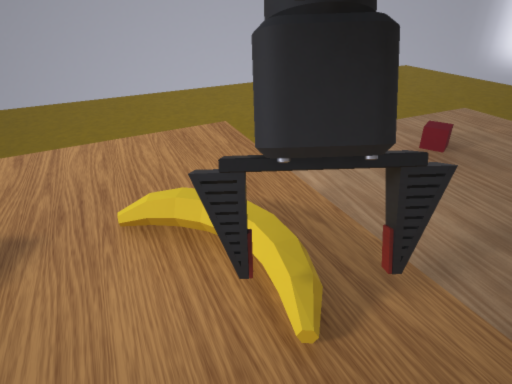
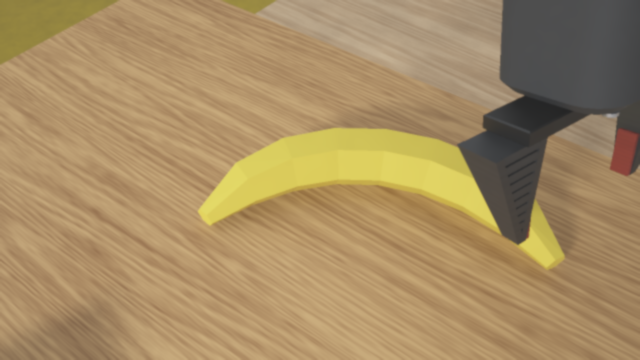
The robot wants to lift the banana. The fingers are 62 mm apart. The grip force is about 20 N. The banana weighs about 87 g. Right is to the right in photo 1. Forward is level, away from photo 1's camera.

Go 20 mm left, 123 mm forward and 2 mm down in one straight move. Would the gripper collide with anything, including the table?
No
